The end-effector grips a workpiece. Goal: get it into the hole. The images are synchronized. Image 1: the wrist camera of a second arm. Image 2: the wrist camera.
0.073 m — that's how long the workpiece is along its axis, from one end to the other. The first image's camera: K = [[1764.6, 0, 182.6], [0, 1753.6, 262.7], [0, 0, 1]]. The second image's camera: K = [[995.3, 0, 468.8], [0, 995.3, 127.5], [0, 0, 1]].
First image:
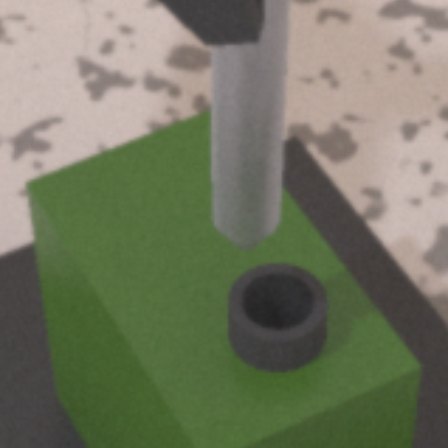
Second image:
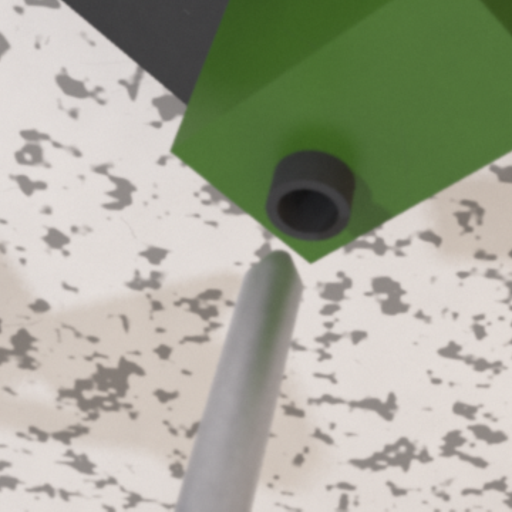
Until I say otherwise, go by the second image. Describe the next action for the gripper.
Shift the workpiece 2.1 mm to the right and 3.0 mm further from the camera. Then slide it straight in.
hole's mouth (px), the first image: [277, 300]
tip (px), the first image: [245, 240]
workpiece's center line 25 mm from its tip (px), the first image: [249, 79]
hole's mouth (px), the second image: [307, 211]
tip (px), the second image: [280, 256]
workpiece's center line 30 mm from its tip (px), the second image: [220, 482]
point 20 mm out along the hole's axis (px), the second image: [282, 329]
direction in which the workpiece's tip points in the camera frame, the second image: [0.05, -0.65, 0.76]
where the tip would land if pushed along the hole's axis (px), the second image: [295, 192]
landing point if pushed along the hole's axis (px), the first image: [246, 305]
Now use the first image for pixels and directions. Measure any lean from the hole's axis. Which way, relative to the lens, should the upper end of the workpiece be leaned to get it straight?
Away from the lens
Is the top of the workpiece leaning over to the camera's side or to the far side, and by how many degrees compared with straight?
To the camera's side, 2 degrees.
